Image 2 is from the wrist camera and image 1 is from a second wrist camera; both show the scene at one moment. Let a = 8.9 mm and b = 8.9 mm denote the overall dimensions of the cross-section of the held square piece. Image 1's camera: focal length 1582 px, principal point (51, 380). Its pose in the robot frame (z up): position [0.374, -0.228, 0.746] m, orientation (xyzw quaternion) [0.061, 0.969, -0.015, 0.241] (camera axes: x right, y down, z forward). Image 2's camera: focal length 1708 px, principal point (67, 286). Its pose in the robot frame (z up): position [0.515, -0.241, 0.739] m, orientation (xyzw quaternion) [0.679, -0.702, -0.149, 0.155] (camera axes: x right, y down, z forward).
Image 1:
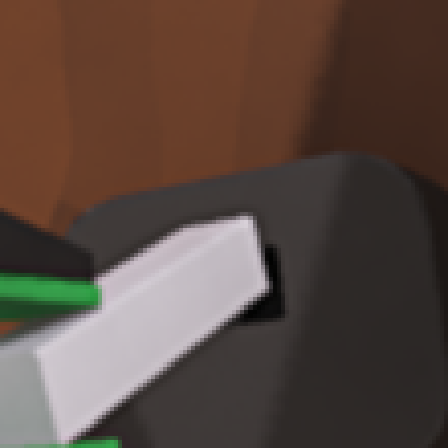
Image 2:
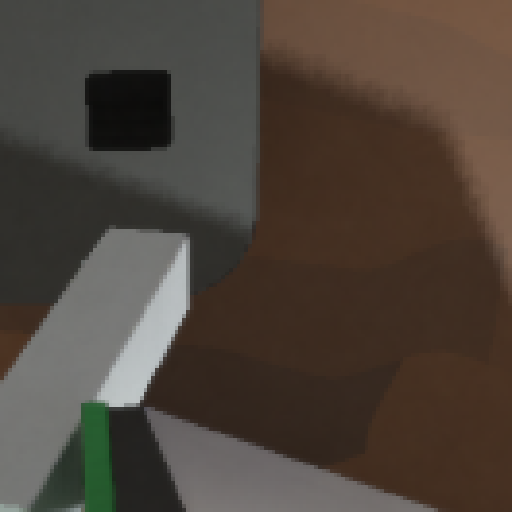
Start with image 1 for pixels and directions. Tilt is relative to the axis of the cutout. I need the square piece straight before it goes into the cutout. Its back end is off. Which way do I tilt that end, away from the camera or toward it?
Away from the camera.

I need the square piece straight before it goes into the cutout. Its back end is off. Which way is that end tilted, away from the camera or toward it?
Toward the camera.

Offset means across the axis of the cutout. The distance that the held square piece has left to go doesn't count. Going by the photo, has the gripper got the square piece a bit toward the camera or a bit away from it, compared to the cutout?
A bit toward the camera, 7.5 mm.

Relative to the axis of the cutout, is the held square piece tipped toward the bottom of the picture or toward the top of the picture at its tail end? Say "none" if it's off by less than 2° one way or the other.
down

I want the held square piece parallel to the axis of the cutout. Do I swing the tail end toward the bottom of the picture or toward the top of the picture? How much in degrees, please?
up, 16°
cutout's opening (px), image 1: (247, 287)
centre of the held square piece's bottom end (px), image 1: (223, 260)
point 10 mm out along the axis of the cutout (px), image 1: (219, 283)
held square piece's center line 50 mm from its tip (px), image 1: (35, 386)
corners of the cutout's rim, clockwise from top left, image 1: (208, 255), (278, 243), (287, 318), (216, 329)
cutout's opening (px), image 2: (129, 111)
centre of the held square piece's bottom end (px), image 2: (147, 269)
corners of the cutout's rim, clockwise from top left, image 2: (85, 71), (171, 68), (171, 149), (87, 152)
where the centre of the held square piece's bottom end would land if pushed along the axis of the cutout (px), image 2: (134, 173)
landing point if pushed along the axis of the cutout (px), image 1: (303, 274)
